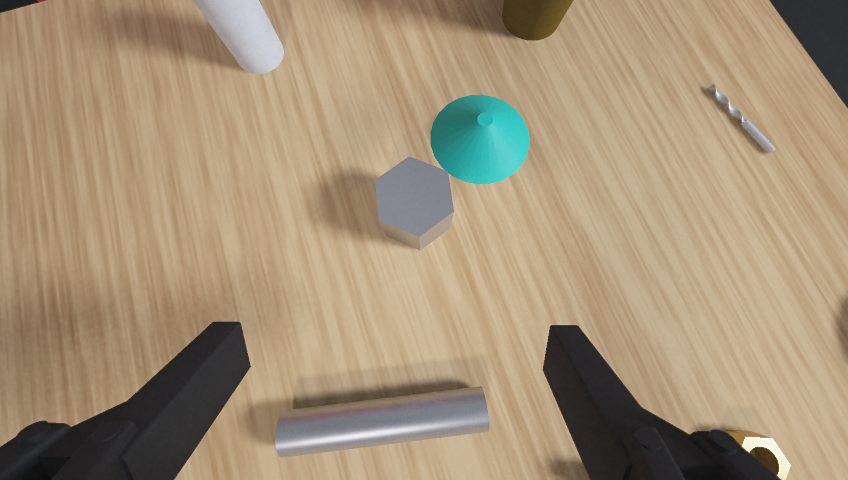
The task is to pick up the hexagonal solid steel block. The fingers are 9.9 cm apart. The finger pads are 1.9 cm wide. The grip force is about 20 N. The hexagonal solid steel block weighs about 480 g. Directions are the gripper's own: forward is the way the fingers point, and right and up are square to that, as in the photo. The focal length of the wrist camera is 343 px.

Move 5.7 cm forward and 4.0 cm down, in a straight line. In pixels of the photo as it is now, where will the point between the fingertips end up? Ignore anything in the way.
(406, 337)

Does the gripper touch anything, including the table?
No.

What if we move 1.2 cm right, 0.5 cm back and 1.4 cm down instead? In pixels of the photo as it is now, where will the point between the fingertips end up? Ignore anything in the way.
(432, 390)

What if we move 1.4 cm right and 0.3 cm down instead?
(437, 355)

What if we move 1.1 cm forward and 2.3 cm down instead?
(399, 376)

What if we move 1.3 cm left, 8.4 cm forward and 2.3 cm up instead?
(383, 208)

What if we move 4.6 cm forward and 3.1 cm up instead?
(403, 214)

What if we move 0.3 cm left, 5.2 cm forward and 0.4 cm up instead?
(398, 265)

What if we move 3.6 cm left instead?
(286, 345)

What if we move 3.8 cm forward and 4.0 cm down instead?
(404, 363)
